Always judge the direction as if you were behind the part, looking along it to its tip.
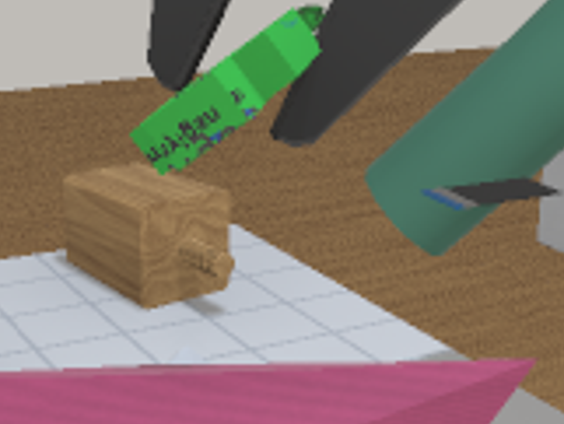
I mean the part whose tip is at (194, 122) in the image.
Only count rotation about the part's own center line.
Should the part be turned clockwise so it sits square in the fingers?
yes

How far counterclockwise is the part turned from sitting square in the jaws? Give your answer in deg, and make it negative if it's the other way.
+29
